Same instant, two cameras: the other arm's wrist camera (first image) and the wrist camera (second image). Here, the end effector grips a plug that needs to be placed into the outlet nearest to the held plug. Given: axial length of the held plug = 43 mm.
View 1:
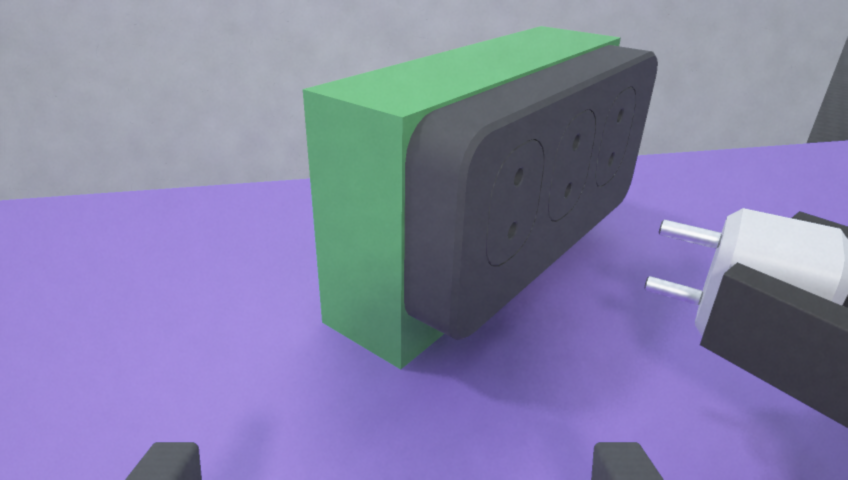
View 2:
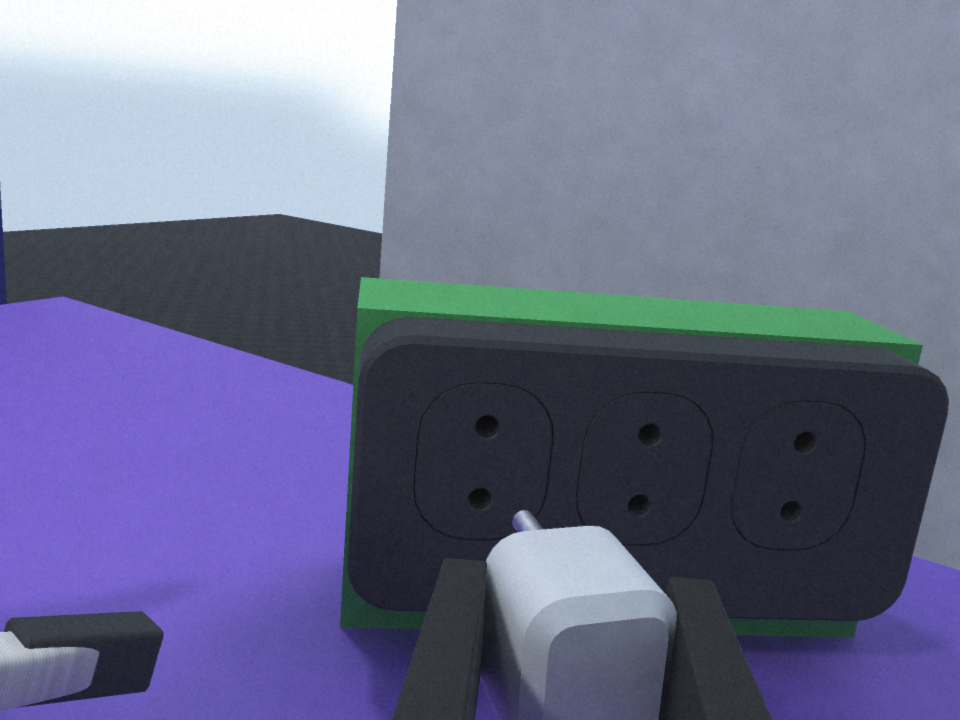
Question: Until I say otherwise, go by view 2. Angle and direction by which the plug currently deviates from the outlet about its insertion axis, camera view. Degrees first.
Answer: 2° counterclockwise
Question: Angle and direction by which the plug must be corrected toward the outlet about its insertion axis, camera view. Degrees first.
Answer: 2° clockwise
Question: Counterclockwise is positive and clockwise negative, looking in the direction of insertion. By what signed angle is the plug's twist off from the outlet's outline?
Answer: +2°
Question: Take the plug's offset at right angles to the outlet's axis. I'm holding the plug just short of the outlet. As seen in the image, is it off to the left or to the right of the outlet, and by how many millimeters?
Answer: To the right, 1.5 mm
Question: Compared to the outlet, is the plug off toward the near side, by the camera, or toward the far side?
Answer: Toward the far side, 3.5 mm.
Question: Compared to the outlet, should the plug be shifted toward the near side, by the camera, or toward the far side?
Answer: Toward the near side, 3.5 mm.
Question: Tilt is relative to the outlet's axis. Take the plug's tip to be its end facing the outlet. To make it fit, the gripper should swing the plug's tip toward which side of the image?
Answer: Right
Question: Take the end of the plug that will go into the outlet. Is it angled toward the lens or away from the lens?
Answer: Toward the lens
